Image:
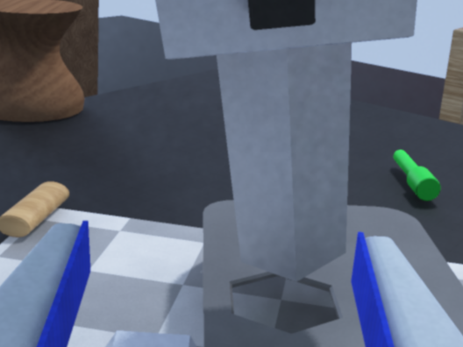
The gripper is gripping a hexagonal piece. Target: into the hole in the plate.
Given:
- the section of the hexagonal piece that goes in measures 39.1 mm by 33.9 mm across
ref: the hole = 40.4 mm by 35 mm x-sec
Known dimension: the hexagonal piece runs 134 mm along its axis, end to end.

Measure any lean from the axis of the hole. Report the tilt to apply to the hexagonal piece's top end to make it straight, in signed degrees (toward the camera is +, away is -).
-25°
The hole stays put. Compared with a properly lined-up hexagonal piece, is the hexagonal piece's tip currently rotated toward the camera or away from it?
The tip is rotated 25° away from the camera.
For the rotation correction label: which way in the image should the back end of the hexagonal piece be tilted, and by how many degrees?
Right, 6°
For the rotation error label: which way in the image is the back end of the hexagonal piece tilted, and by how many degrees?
Left, 6°
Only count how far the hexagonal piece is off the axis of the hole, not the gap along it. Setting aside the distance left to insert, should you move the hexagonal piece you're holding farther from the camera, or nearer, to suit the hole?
Nearer
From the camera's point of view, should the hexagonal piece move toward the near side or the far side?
Toward the near side.
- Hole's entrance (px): (284, 298)
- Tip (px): (290, 234)
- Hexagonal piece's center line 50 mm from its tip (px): (284, 119)
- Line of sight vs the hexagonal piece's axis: 41 degrees
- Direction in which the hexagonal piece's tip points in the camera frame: [0.08, 0.75, 0.66]
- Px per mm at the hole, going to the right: 2.9
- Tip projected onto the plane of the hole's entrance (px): (284, 297)
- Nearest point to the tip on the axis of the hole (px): (290, 235)
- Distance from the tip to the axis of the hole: 1.1 mm
